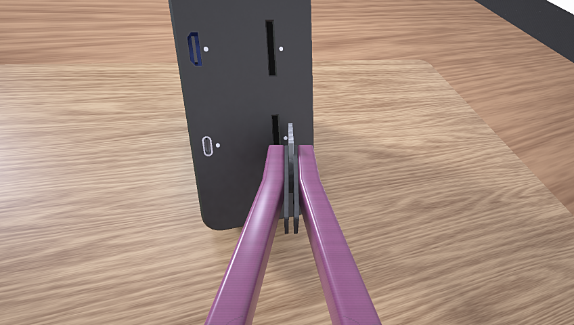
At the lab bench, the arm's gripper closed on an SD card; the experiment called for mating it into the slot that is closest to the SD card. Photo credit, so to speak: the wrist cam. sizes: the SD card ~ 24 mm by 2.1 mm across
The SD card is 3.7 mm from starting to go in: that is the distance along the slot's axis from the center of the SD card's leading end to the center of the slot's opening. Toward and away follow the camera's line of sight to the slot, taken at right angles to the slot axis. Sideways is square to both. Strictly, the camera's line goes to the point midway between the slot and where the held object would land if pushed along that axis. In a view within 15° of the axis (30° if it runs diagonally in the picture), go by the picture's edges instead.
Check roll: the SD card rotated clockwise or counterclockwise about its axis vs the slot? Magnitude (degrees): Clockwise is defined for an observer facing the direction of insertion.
2° clockwise
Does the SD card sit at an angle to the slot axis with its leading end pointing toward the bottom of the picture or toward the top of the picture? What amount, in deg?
17° up
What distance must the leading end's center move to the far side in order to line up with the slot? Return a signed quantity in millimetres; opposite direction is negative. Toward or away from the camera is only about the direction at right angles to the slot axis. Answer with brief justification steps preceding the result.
Leading end at [290, 144], slot at [276, 138]
Gap along the axis ≈ 3.7 mm
Pushed straight in, it lands at [288, 143]
Its miss has a component of 12.0 px to the far side
Scale that way ≈ 1.7 px/mm
Offset = 12.0 / 1.7 = 7.1 mm
Answer: -7.1
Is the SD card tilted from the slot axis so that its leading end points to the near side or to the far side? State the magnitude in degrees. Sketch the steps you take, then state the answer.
Leading end at [290, 144]
30 mm back along its center line: [290, 167]
If it were straight, that would be at [311, 157]
The difference has a component of 11.0 px to the near side
At about 2.05 px/mm, that's 11.0 / 2.05 = 5.4 mm
Its rear end leans asin(5.4 / 30) = 10° that way, so its leading end points to the far side
Answer: 10° to the far side
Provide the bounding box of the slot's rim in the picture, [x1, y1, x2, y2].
[272, 115, 280, 161]
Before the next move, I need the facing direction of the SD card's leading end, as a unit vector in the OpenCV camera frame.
[0.00, -0.40, 0.92]
